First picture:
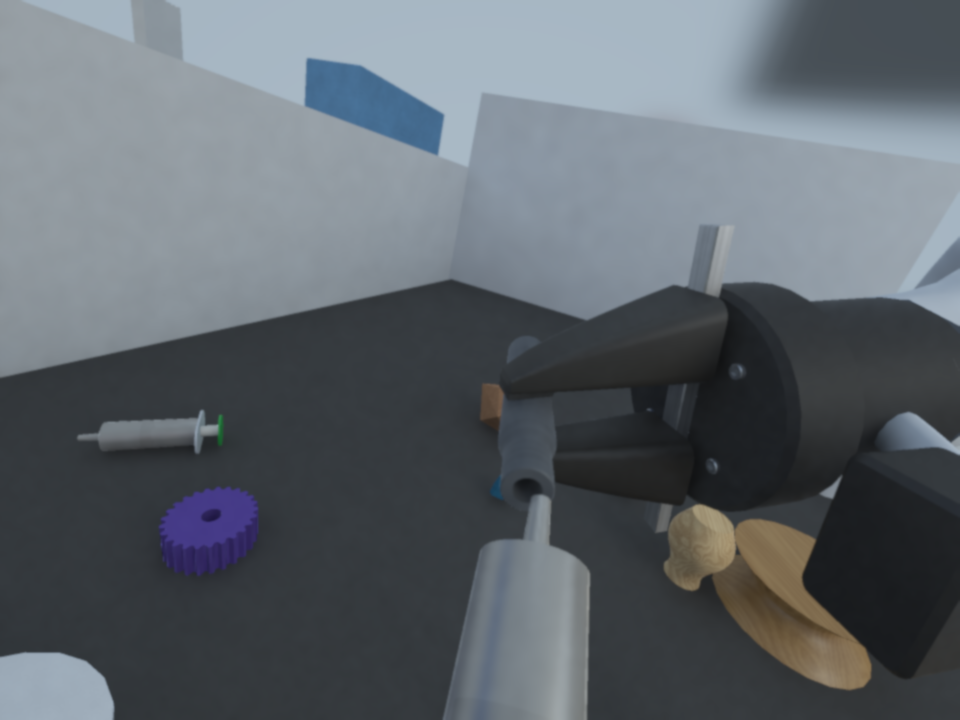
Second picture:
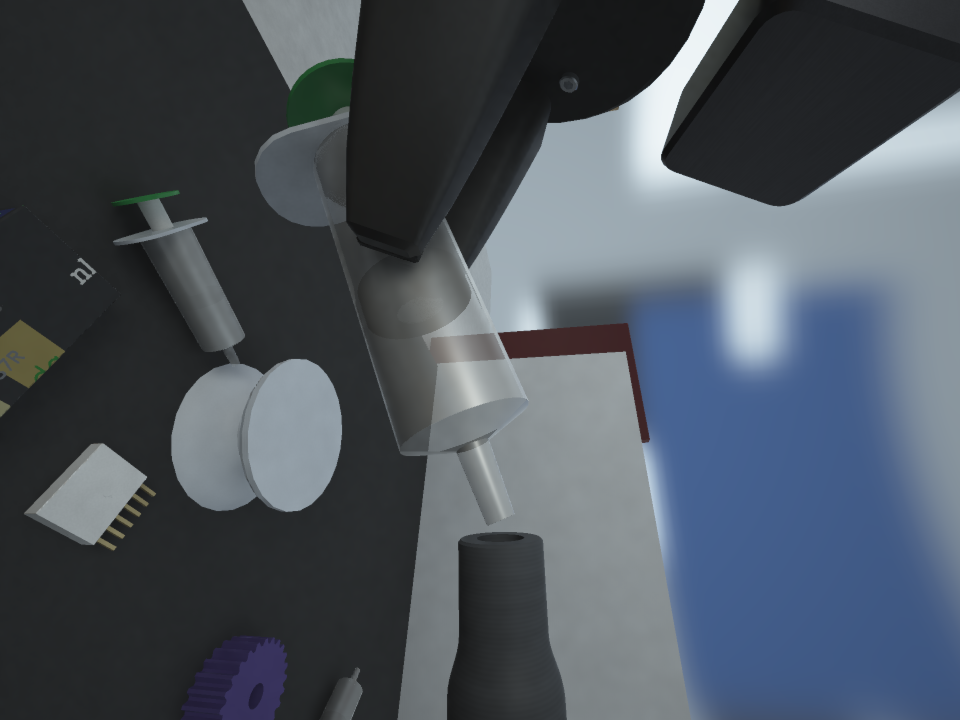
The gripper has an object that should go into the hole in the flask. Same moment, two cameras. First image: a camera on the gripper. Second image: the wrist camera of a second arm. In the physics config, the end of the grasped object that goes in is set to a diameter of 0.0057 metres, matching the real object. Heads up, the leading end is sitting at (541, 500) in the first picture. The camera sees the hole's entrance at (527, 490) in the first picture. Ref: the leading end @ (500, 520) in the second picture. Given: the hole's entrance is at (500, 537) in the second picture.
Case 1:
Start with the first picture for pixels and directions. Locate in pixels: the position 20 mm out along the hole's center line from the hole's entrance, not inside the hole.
(527, 559)
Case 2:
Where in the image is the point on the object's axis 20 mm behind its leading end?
(529, 592)
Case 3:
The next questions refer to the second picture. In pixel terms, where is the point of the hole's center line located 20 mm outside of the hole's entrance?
(495, 410)
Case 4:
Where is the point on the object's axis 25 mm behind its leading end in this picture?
(445, 375)
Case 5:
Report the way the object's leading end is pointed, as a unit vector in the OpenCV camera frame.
[0.36, 0.86, -0.36]
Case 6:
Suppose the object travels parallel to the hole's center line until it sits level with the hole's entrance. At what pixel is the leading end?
(501, 541)
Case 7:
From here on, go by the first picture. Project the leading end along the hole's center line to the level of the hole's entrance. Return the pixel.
(540, 491)
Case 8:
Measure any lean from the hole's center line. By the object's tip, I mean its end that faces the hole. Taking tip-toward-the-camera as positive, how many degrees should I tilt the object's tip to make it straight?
-19 degrees
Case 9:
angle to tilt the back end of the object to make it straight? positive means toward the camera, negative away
+19°
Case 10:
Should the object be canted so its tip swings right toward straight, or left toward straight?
Left
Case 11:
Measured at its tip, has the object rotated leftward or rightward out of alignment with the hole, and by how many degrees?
Rightward, 8°
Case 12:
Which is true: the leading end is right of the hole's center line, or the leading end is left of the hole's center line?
Right
